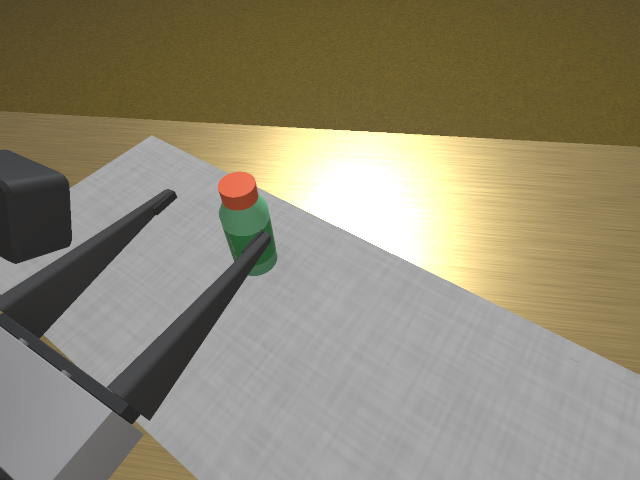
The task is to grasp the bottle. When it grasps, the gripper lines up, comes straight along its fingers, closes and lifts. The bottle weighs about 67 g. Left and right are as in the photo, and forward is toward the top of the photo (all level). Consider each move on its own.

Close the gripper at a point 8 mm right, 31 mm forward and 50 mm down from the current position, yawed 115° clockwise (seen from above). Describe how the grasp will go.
It's held firmly, and lifts cleanly.

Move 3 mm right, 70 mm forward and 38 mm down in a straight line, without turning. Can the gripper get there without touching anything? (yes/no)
no
